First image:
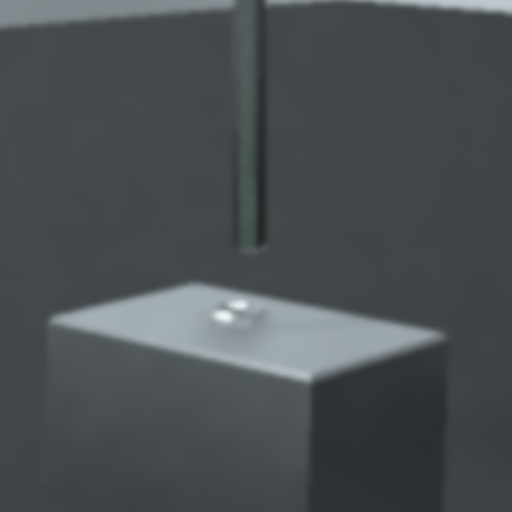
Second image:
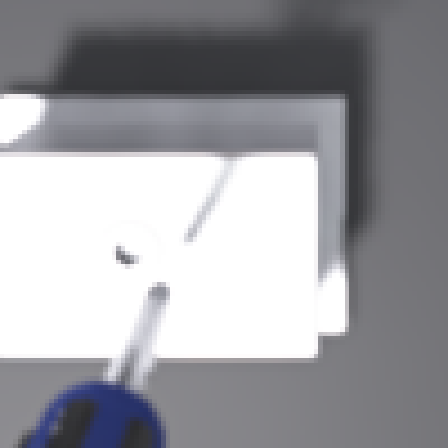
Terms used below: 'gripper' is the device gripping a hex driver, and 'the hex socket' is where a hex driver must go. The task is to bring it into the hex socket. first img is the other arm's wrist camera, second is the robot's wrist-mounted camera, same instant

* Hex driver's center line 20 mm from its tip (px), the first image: x=250, y=100
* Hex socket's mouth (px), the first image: x=234, y=307
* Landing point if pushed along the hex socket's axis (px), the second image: x=167, y=276
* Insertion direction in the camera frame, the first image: [-0.03, 1.00, 0.00]
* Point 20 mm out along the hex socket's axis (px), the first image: x=238, y=162
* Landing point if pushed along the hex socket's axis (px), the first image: x=247, y=318
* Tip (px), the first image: x=249, y=247
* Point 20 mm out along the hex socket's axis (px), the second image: x=111, y=286
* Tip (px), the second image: x=160, y=292

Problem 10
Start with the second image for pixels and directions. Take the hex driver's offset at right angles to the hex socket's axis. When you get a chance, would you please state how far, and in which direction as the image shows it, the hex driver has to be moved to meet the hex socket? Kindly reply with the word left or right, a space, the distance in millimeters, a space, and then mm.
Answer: left 5.3 mm

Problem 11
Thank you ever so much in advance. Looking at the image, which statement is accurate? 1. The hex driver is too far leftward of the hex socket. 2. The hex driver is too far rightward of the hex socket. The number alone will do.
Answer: 2
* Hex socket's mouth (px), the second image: x=129, y=253

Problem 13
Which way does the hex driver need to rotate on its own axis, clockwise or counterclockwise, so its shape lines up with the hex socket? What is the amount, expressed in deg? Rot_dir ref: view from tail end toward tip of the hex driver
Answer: Unclear from this view: somewhere between 6 degrees clockwise and 28 degrees counterclockwise. A closer look or another angle would help.

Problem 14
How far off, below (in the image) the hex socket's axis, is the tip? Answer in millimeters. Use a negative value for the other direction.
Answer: 3.4

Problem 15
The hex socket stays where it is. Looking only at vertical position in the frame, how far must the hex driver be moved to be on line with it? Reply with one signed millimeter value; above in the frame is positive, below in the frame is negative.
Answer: +3.4 mm
